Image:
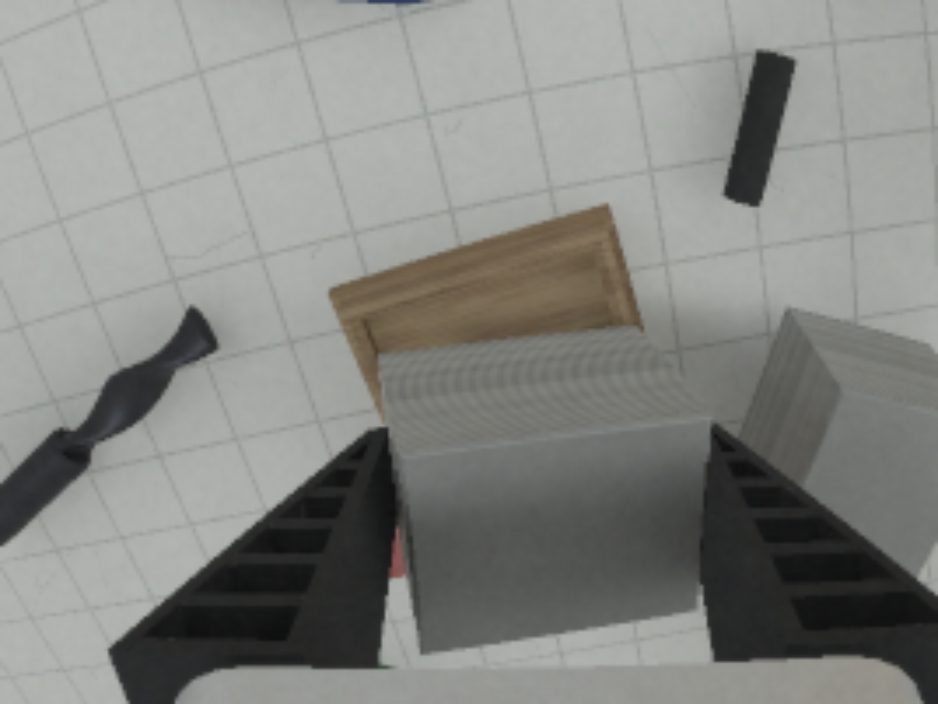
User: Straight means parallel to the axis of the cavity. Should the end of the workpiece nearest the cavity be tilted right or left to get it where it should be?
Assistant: right
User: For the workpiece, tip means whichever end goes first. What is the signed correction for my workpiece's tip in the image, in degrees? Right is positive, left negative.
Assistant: 10°
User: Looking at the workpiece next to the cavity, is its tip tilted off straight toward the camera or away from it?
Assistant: Its tip is tilted off away from the camera.
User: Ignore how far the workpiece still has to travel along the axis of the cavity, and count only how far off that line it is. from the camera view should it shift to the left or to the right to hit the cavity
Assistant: to the left
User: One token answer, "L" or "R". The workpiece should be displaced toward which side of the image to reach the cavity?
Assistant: L
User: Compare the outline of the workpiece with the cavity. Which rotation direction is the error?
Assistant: Clockwise
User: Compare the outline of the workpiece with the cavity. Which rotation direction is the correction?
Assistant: Counterclockwise
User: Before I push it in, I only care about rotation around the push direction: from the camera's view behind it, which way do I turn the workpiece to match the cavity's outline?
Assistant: Counterclockwise
